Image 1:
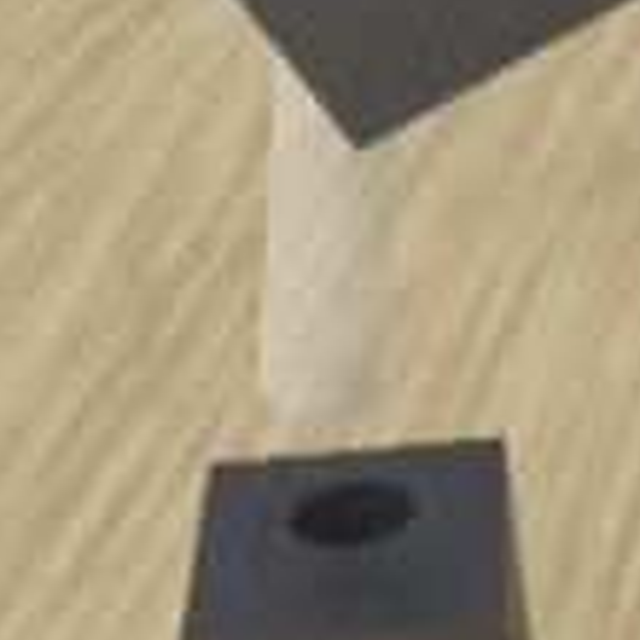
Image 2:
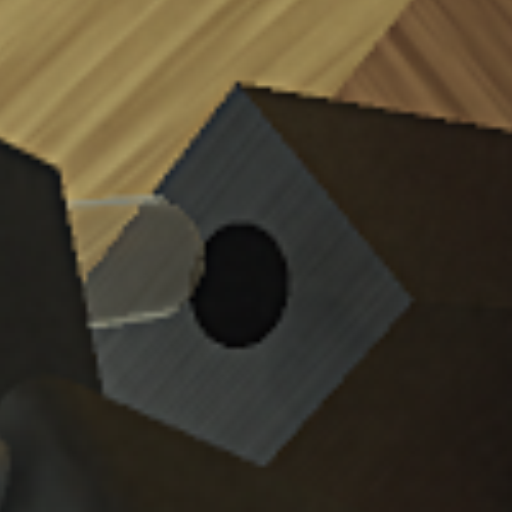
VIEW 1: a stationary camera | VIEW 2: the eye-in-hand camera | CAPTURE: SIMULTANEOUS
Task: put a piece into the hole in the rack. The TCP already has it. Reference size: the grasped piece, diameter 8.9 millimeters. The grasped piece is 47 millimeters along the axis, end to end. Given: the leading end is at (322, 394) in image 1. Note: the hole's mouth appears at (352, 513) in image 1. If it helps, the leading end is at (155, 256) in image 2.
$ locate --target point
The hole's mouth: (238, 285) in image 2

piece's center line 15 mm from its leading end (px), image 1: (333, 213)
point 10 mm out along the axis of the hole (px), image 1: (332, 401)
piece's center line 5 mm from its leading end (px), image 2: (116, 260)
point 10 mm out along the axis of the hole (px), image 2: (148, 278)
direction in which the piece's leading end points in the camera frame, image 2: [0.66, -0.08, 0.75]
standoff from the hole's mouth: 9.9 mm
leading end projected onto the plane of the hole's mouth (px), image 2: (243, 264)
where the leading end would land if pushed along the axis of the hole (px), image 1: (341, 505)
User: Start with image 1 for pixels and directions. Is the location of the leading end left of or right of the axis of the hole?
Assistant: left
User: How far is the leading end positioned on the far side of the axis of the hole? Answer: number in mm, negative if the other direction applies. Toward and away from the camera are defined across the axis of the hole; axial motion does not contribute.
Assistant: 1.5
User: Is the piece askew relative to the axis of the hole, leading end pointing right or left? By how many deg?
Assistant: left, 11 degrees
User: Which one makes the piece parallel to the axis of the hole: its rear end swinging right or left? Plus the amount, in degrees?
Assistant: left, 11 degrees
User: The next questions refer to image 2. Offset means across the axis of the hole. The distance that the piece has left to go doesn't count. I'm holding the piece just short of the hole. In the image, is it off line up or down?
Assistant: up
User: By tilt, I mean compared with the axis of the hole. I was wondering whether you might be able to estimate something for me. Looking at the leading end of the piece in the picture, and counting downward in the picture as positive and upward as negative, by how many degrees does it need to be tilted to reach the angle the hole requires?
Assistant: +6°
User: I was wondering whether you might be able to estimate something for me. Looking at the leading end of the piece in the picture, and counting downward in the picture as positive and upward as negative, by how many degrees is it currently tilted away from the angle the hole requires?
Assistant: -6°
